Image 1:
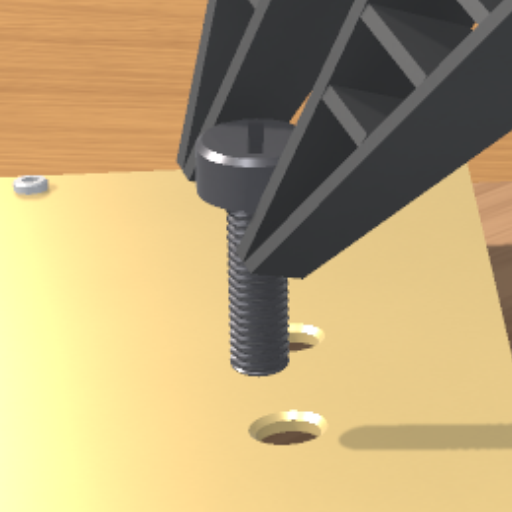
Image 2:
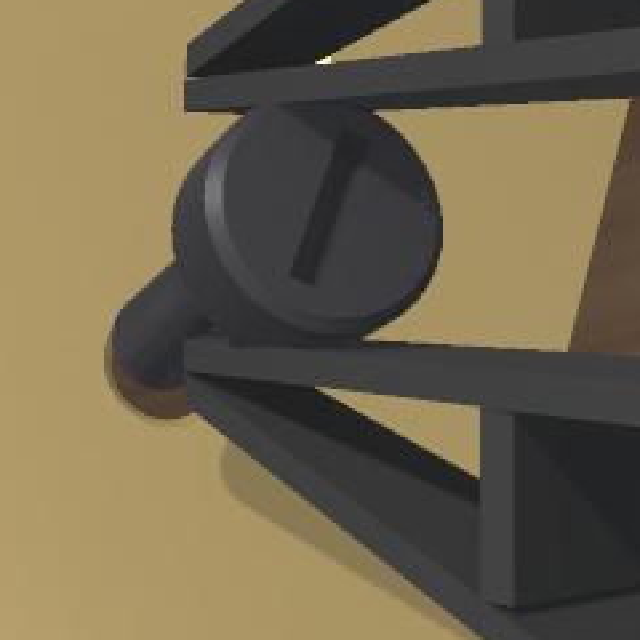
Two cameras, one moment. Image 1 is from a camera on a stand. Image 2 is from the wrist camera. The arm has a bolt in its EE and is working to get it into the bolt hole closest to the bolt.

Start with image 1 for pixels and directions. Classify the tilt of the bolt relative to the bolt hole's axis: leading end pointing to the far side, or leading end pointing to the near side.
Far side

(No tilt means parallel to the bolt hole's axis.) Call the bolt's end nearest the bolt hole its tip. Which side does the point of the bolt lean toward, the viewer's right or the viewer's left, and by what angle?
The viewer's left, 2°

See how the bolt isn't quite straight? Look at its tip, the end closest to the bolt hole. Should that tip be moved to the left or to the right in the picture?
Right

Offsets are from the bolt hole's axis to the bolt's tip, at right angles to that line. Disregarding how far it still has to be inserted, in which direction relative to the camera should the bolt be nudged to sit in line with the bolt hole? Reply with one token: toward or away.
away

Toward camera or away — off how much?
2.7 mm toward the camera.
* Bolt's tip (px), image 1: (259, 363)
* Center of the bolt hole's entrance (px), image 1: (288, 427)
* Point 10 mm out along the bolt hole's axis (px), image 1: (282, 338)
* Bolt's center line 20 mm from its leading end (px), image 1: (256, 181)
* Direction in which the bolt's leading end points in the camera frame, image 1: [-0.06, 0.91, 0.41]
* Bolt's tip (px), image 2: (159, 341)
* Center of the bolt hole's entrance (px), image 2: (166, 364)
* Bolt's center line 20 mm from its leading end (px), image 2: (292, 237)
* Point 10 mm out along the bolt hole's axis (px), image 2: (219, 308)
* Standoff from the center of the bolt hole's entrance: 8.6 mm
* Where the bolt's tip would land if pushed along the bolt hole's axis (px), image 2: (117, 388)
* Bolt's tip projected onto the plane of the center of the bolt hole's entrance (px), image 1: (264, 441)

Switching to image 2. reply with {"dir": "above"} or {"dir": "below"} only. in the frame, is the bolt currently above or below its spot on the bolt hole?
{"dir": "below"}

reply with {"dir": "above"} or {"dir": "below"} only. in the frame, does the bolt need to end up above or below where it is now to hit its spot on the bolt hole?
{"dir": "above"}
